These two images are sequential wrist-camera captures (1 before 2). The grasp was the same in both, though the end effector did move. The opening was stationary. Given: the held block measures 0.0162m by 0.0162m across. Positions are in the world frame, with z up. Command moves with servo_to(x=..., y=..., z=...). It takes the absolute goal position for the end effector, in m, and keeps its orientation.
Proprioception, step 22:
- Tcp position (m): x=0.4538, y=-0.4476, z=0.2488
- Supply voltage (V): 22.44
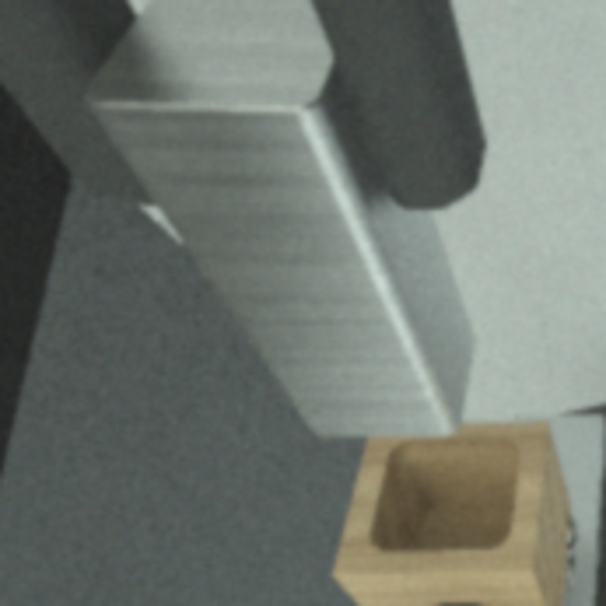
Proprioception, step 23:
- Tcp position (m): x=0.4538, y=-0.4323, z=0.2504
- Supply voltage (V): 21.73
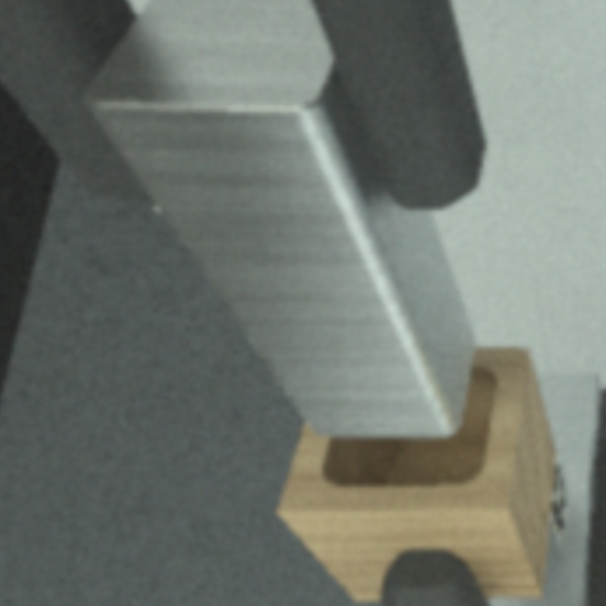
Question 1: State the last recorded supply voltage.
21.73 V

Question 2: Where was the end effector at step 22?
x=0.4538, y=-0.4476, z=0.2488
